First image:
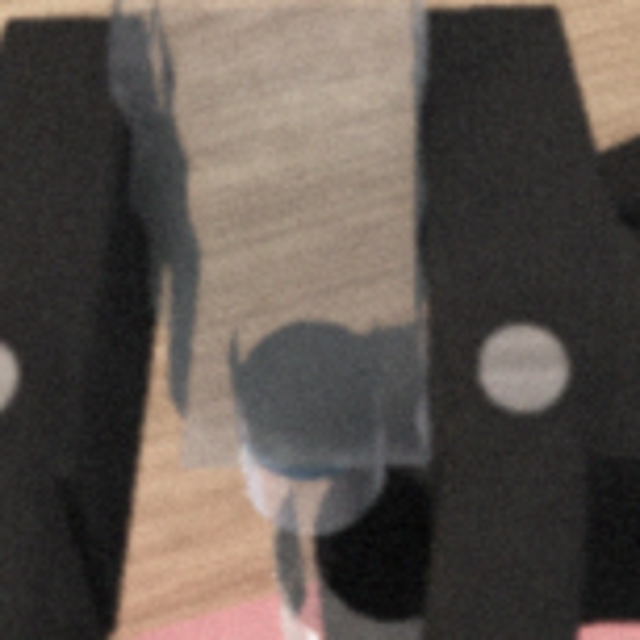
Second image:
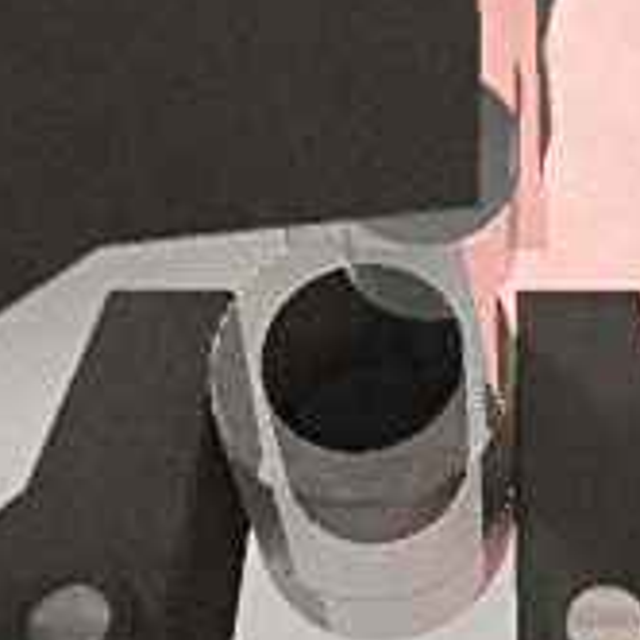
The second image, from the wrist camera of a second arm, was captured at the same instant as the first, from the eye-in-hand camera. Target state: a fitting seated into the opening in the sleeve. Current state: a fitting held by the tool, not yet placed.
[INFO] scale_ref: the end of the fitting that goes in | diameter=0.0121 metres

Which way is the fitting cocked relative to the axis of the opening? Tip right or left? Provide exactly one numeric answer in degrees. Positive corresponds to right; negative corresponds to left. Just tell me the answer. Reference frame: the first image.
-0.7

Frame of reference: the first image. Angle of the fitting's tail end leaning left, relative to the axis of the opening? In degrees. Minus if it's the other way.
-0.7

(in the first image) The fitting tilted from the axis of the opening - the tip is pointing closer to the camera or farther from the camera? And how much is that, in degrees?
Closer, 0.3 degrees

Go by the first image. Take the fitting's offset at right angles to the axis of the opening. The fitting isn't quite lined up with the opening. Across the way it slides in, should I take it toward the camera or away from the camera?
toward

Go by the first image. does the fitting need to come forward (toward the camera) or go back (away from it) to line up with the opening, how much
forward, 5.1 mm
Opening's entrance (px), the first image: (394, 533)
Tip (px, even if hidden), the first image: (315, 463)
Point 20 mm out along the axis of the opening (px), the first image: (387, 410)
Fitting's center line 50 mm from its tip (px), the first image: (283, 85)
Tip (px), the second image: (430, 242)
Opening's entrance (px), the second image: (362, 354)
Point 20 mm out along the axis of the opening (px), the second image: (336, 181)
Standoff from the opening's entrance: 3.0 mm
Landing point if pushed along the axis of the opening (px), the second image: (432, 266)
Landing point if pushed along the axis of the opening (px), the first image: (317, 480)
